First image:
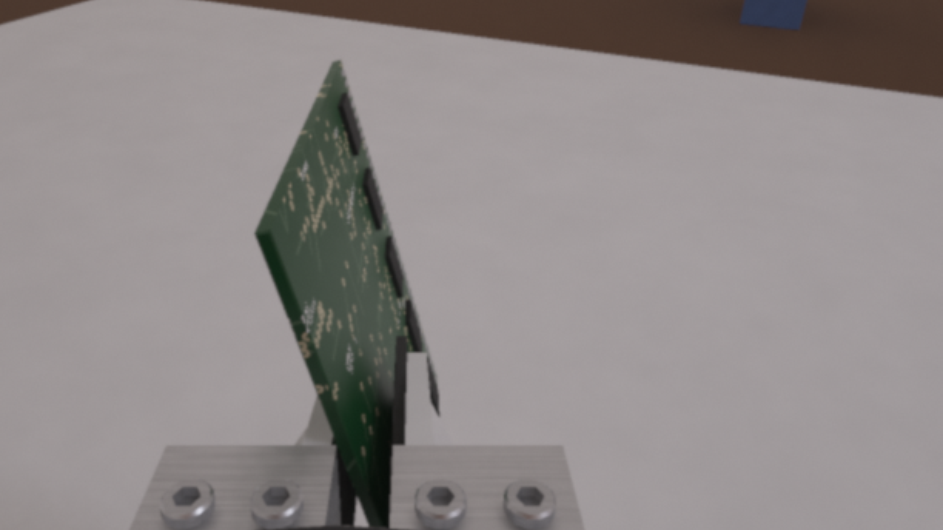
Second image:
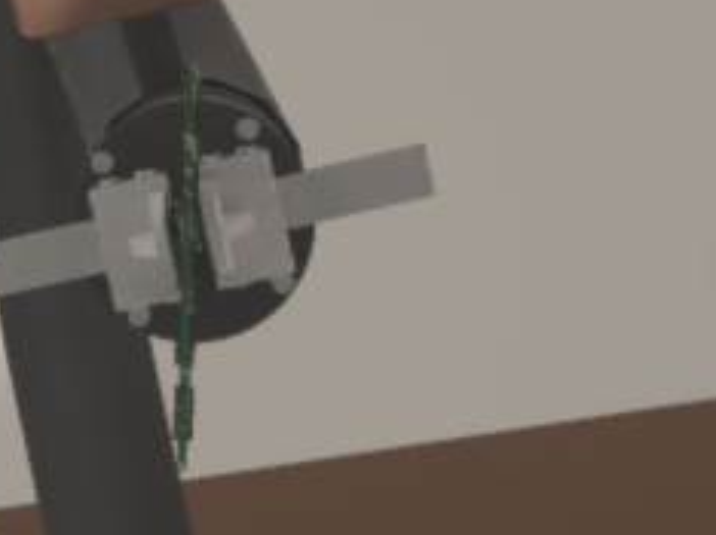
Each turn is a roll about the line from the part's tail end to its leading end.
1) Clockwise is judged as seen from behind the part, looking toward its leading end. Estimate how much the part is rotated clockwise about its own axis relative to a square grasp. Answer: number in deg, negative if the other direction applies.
-15
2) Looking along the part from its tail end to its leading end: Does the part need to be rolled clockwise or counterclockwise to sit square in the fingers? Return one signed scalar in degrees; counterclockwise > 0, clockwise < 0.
-15
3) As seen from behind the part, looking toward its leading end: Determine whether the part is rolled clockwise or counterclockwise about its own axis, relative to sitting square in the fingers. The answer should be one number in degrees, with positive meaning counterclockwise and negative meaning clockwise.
+15
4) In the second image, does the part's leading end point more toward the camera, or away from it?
toward
